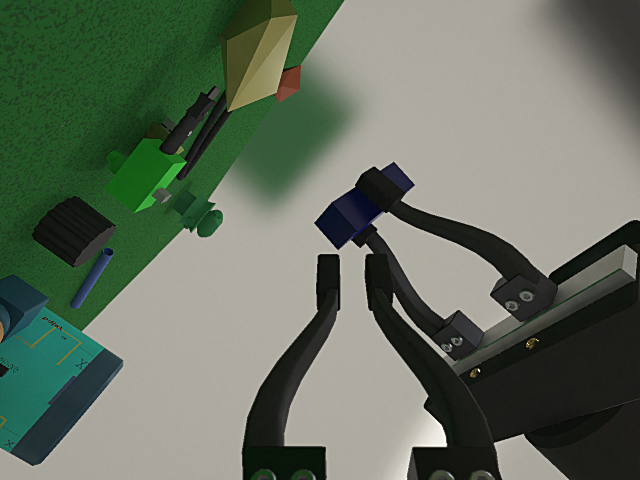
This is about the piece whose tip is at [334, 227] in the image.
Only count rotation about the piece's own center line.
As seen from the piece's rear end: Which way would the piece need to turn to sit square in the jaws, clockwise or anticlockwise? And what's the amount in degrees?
Clockwise, 8°

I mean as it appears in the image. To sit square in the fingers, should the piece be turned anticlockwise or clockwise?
Anticlockwise

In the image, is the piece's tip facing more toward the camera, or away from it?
Toward
